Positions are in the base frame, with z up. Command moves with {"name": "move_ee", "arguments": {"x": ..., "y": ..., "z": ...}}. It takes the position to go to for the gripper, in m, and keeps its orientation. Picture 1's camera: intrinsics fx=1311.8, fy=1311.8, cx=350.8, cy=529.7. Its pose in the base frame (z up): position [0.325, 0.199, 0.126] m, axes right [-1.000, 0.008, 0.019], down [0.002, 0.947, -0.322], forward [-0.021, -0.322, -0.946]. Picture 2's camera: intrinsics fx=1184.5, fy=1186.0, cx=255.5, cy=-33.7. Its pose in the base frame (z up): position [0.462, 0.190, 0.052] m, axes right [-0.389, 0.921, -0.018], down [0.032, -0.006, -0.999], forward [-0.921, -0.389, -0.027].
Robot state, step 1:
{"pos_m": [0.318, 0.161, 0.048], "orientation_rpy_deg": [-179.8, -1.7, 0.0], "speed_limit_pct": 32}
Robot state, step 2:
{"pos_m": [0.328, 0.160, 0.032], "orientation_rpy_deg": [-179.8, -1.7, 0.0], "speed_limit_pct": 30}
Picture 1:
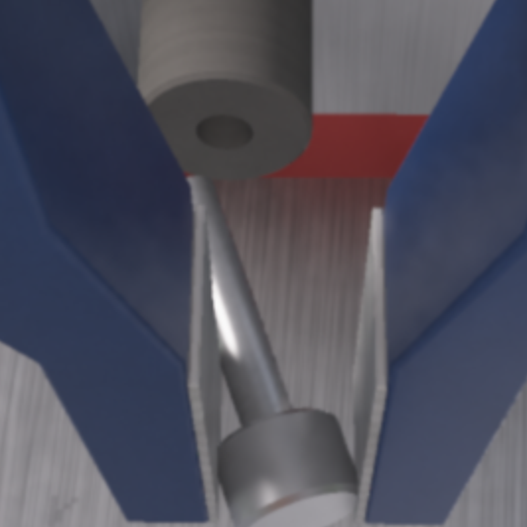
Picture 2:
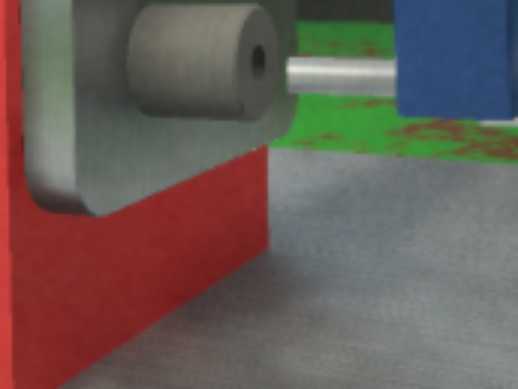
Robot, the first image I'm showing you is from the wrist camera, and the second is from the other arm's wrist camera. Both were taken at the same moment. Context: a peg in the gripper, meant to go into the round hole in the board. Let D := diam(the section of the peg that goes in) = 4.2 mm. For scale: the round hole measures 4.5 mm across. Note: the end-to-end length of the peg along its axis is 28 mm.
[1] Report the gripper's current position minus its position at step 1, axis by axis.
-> [0.010, -0.001, -0.016]
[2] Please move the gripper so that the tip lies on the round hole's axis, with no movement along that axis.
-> {"name": "move_ee", "arguments": {"x": 0.325, "y": 0.160, "z": 0.033}}
